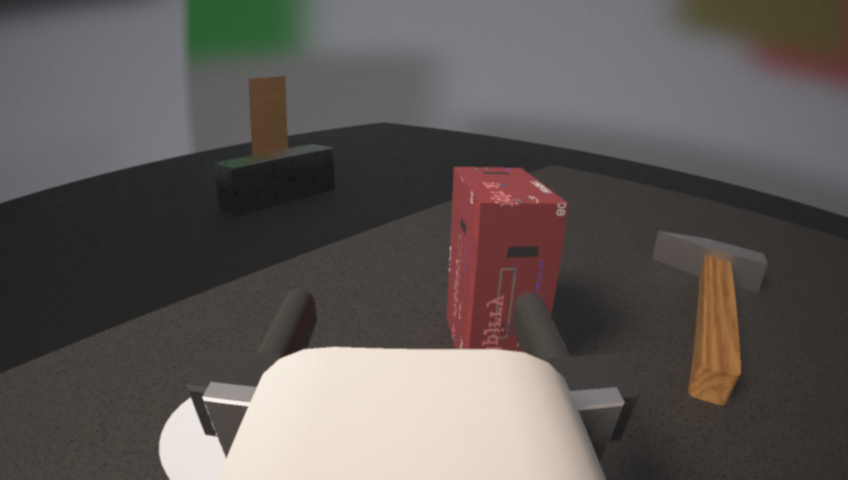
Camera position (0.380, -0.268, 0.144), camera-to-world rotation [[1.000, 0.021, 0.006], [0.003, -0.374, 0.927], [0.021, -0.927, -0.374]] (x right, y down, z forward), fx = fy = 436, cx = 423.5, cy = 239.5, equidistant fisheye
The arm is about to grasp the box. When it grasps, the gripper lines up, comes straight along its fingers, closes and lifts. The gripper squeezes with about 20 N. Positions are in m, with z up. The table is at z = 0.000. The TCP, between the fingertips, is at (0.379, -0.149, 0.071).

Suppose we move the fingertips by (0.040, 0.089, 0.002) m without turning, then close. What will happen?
It's held firmly, and lifts cleanly.
